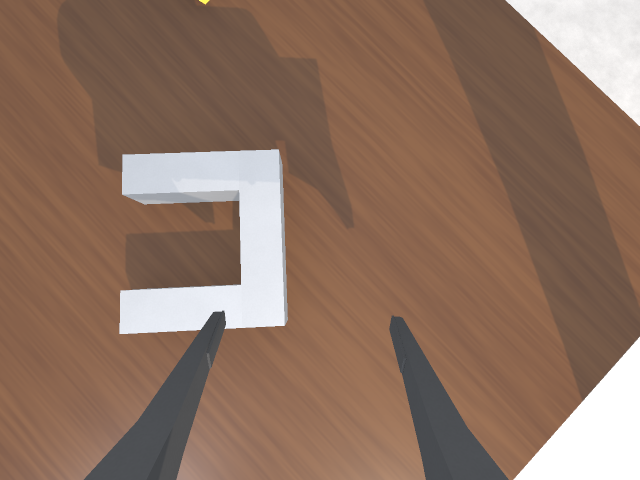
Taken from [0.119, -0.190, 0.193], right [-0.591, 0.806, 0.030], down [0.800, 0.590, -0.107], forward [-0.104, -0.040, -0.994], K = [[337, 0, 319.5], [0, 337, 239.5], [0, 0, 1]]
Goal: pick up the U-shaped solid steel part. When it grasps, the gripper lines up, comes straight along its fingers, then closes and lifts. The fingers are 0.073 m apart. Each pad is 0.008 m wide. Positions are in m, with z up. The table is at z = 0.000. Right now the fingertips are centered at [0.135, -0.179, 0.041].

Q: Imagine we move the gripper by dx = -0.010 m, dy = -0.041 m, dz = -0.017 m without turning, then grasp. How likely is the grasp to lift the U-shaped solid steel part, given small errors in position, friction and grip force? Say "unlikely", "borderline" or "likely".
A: borderline

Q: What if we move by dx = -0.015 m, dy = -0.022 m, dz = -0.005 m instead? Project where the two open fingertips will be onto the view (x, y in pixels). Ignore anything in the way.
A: [211, 259] and [368, 265]
